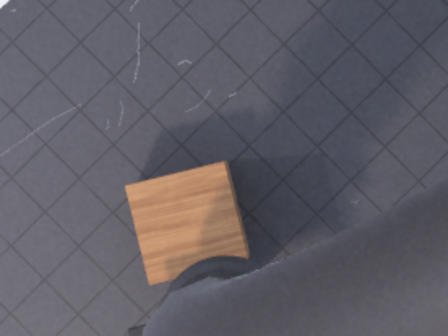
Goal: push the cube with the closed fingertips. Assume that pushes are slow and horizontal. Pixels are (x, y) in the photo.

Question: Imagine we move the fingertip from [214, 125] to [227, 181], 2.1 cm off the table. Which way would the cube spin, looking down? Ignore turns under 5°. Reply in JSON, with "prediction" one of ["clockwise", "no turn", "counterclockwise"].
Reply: {"prediction": "clockwise"}

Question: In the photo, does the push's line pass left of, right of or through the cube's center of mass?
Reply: Right of it

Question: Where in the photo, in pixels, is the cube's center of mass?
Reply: [190, 219]

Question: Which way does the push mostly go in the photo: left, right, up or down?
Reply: down
